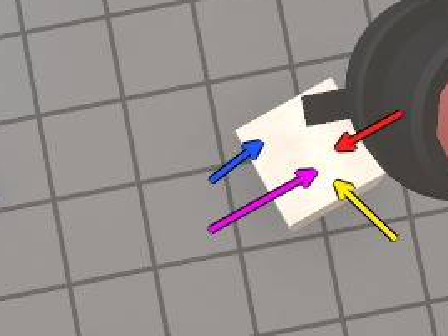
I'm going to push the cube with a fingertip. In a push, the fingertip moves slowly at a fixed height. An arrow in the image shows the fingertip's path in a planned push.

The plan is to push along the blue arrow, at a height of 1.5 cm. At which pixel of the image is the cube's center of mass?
(310, 159)

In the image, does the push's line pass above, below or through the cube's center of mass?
Above it

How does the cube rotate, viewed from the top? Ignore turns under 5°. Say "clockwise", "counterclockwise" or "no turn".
clockwise
